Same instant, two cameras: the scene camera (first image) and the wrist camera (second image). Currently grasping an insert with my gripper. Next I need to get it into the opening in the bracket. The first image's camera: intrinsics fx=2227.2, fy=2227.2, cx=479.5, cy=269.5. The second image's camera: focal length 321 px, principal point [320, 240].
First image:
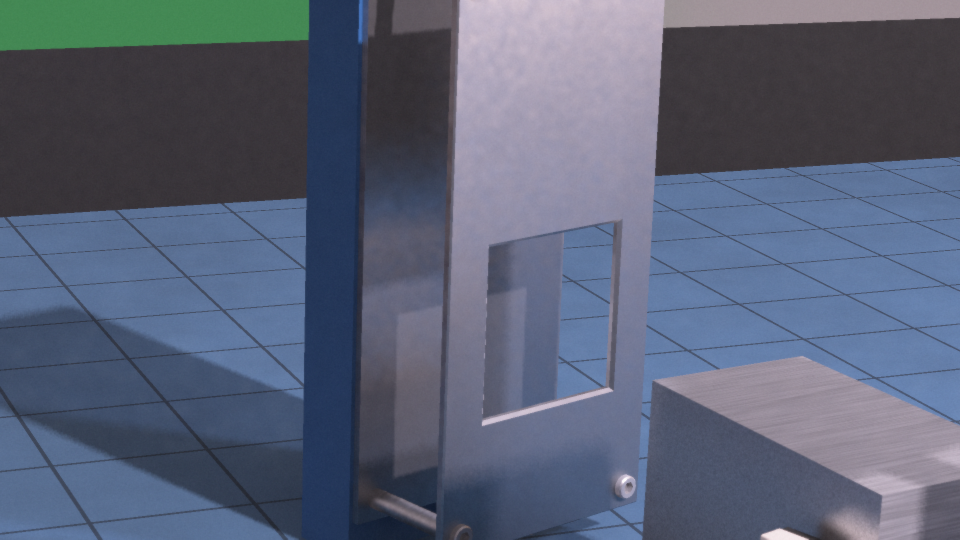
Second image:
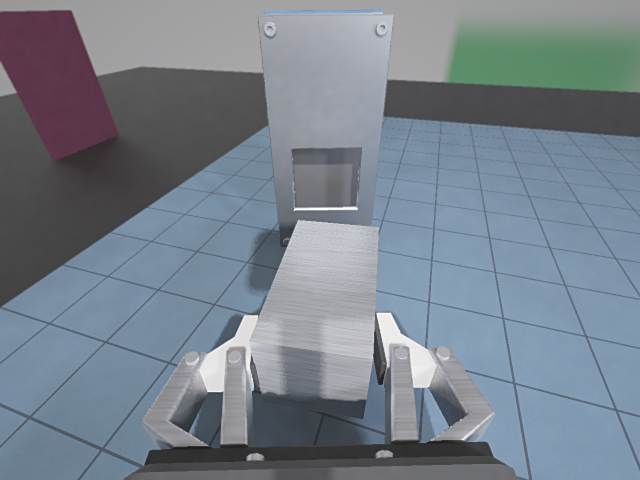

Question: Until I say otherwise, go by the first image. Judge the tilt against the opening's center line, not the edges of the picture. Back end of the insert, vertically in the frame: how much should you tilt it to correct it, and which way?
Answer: 4.9°, up
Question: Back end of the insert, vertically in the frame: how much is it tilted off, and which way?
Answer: 4.9°, down
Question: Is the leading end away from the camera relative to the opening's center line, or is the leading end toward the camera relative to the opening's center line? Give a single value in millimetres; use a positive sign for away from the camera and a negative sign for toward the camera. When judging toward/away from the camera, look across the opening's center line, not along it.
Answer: 11.8
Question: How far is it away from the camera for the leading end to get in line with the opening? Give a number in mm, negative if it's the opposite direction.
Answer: -11.8
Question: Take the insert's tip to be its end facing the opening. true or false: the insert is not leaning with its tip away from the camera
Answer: false
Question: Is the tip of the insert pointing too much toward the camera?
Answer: No
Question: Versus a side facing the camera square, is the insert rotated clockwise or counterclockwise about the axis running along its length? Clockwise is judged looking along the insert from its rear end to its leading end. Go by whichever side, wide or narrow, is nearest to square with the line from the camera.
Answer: counterclockwise
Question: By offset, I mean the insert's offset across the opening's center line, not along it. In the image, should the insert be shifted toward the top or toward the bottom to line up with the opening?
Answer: Toward the top
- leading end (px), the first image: [722, 456]
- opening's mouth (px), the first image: [553, 320]
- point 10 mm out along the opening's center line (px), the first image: [583, 330]
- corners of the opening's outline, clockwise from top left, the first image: [491, 247], [620, 222], [611, 388], [485, 421]
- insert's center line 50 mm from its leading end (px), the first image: [872, 535]
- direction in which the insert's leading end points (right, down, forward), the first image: [-0.52, -0.25, 0.82]
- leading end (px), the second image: [336, 254]
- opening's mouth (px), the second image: [325, 180]
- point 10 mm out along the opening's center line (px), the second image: [326, 187]
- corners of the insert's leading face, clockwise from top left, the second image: [298, 220], [378, 227], [371, 286], [301, 278]
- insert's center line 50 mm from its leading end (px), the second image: [321, 330]
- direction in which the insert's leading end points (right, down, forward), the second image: [0.17, -0.59, 0.79]
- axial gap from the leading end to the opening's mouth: 50.4 mm
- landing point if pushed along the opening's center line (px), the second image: [332, 207]
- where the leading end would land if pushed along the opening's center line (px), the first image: [563, 397]
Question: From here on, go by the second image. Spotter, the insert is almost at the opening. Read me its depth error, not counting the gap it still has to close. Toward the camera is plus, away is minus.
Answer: -19.9 mm
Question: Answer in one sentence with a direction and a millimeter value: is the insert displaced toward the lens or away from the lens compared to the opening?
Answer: It is displaced 19.9 mm away from the lens.
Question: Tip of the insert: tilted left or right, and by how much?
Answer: Right by 10.8°
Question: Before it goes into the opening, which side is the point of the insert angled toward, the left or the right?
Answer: It's angled toward the right.
